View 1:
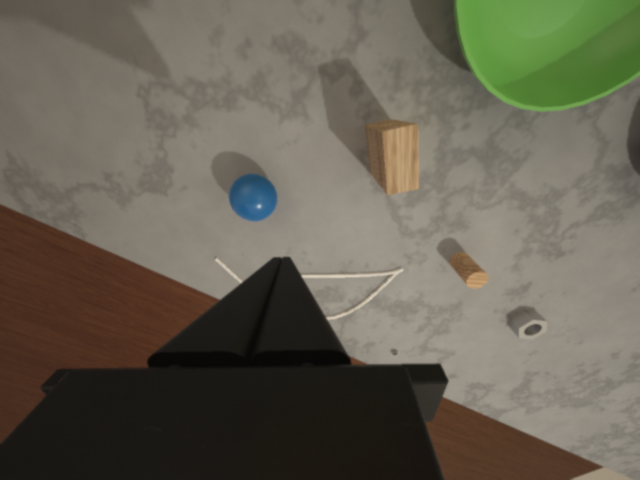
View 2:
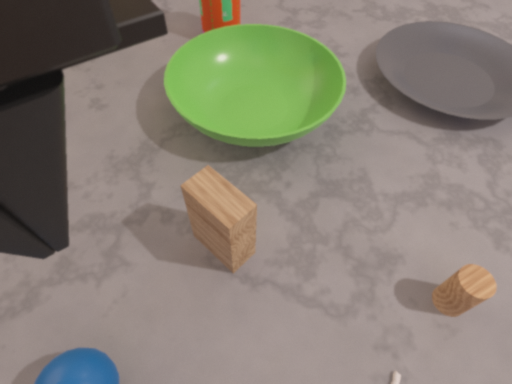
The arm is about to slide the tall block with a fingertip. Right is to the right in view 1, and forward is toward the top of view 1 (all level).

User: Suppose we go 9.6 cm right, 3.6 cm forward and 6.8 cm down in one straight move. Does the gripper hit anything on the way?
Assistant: No
